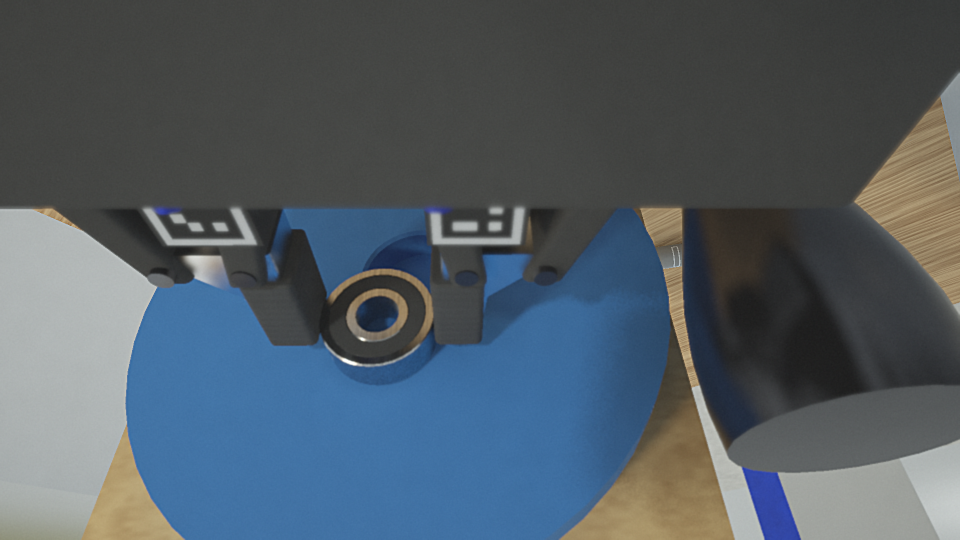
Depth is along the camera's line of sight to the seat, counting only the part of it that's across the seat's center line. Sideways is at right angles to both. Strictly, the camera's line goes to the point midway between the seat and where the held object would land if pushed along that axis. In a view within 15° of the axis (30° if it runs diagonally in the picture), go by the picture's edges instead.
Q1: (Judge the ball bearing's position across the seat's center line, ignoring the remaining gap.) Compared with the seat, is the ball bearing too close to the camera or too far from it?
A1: Too close
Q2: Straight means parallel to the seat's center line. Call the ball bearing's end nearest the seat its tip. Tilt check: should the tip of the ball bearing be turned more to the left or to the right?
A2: right
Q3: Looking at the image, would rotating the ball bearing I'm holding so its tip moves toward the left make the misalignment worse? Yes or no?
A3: Yes
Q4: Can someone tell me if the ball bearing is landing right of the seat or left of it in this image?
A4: It's landing left of it.
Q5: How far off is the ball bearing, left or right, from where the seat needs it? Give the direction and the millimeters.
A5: 13.6 mm left
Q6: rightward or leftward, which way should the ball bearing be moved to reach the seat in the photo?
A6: rightward
